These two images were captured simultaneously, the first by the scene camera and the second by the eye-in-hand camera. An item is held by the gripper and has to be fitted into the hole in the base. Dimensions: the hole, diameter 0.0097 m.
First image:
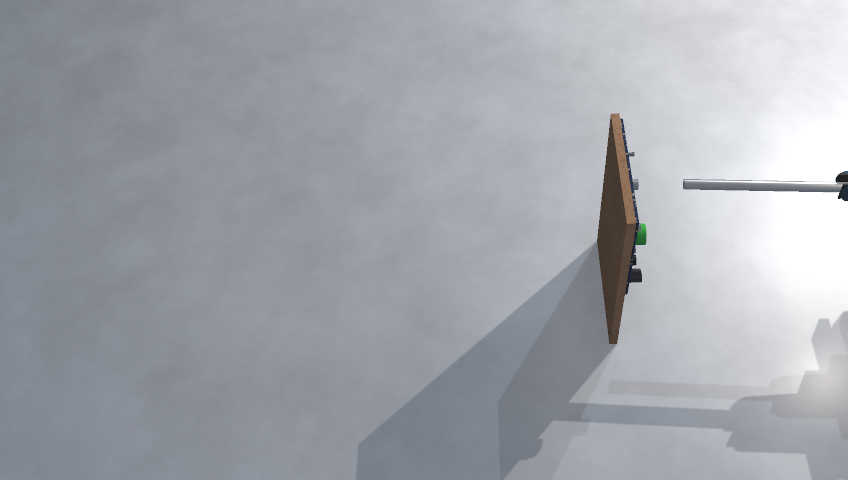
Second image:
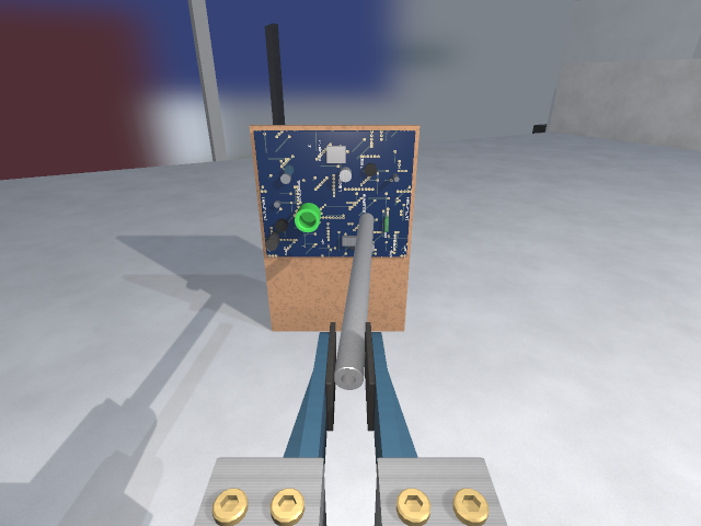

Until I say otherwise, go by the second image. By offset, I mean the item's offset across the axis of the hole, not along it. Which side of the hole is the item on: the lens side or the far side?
the lens side
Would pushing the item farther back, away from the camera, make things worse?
No
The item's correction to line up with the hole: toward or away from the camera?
Away
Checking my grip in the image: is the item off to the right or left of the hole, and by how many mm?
Right, 32 mm
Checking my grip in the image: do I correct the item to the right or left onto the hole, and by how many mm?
Left, 32 mm
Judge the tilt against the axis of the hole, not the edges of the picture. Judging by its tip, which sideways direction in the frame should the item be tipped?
Left
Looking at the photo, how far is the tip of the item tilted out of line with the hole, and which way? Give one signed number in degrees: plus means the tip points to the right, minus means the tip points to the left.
4°
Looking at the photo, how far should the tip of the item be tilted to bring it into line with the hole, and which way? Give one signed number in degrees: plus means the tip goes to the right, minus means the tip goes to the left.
-4°
